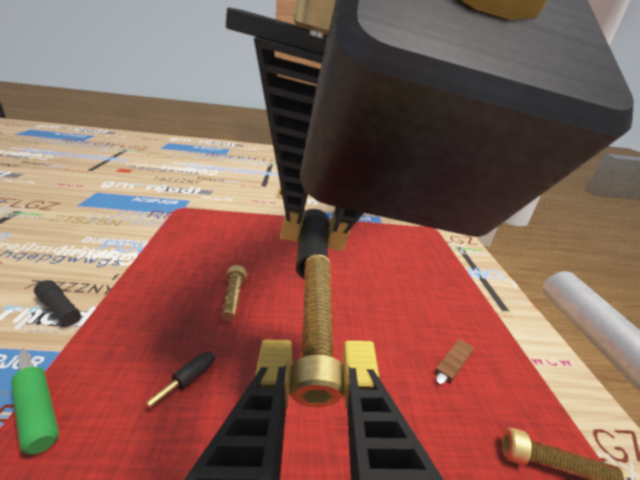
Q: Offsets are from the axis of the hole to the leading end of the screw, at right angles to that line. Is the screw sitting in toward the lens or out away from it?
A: in
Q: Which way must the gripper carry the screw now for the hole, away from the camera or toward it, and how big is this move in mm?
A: Away from the camera, 4.5 mm.
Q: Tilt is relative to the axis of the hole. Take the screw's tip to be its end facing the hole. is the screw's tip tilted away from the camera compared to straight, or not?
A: no
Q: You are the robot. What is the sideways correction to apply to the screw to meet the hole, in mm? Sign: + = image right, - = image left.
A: -2.3 mm
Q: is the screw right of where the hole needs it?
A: yes
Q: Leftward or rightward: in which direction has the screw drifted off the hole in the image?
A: Rightward
